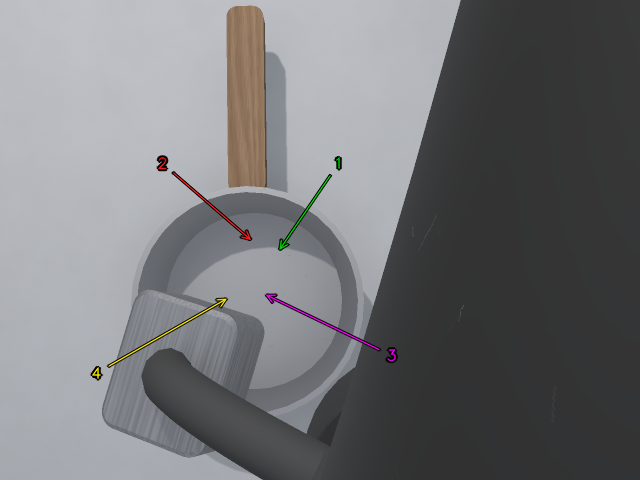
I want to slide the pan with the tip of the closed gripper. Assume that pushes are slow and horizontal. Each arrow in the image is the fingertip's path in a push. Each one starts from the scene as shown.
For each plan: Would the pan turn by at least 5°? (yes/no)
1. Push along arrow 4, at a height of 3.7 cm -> no
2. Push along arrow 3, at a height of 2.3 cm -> no
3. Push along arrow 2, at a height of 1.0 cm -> yes
